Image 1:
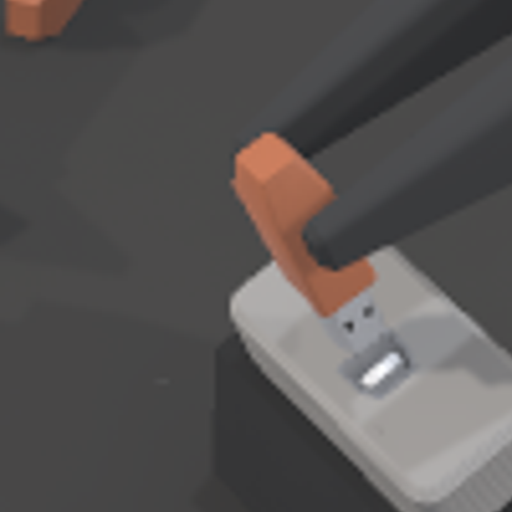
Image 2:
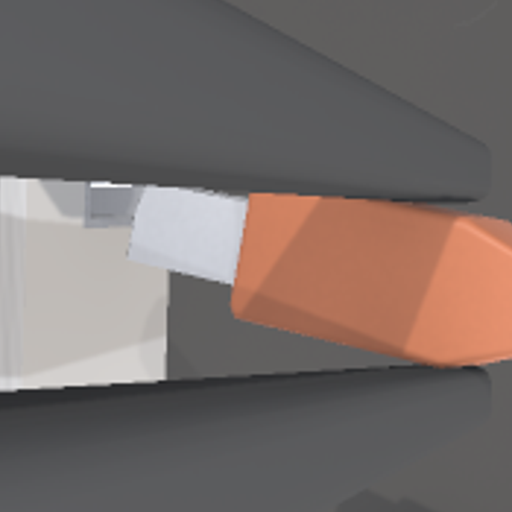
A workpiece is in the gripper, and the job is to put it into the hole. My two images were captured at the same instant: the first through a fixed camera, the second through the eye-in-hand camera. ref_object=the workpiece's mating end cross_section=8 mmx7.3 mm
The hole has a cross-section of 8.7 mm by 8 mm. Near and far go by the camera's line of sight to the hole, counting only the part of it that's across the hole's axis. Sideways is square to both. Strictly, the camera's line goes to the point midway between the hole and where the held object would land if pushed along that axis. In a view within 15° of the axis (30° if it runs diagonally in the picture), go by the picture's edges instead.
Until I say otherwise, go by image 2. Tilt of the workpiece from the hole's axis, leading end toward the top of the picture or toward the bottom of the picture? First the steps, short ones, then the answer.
Leading end at (156, 220)
30 mm back along its center line: (444, 286)
If it were straight, that would be at (446, 242)
The difference has a component of 44.4 px toward the bottom of the picture
At about 11.52 px/mm, that's 44.4 / 11.52 = 3.9 mm
Its tail end leans asin(3.9 / 30) = 7° that way, so its leading end points toward the top of the picture
=> up
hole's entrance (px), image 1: (380, 366)
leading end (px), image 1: (359, 330)
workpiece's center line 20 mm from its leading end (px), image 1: (312, 243)
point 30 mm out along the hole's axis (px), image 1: (327, 246)
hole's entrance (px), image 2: (118, 175)
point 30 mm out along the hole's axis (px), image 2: (402, 193)
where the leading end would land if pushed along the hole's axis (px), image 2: (114, 217)
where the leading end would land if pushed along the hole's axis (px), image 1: (367, 348)

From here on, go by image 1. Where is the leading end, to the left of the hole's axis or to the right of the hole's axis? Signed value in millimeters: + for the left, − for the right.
0.7

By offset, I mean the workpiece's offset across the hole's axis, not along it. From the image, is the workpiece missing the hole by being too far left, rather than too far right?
Yes
